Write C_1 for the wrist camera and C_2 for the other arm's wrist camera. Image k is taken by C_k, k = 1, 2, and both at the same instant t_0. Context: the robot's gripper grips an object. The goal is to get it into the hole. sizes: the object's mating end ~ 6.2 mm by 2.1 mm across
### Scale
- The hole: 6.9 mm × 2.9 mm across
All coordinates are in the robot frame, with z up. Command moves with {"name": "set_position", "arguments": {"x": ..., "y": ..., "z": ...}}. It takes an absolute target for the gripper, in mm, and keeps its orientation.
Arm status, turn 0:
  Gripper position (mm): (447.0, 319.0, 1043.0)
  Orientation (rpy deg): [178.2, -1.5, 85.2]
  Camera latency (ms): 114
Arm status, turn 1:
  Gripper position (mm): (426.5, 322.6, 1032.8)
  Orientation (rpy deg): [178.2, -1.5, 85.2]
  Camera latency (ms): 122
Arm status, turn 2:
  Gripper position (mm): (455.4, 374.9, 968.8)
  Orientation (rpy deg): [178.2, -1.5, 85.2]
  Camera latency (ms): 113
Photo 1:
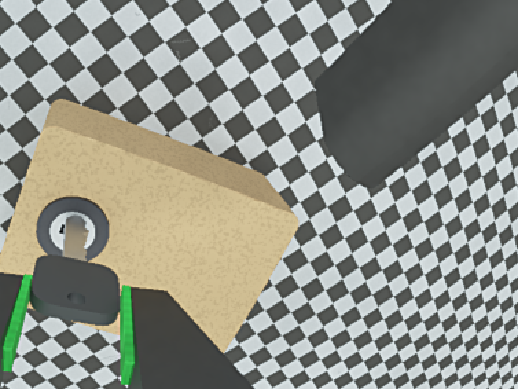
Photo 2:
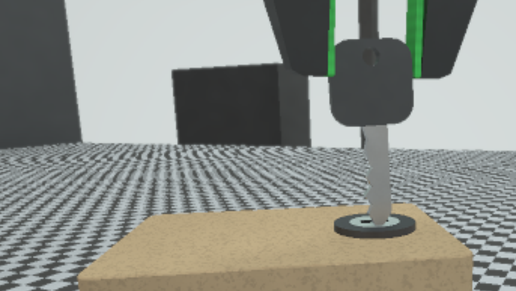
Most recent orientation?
[178.2, -1.5, 85.2]

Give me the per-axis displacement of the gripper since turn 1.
(28.9, 52.3, -64.0)
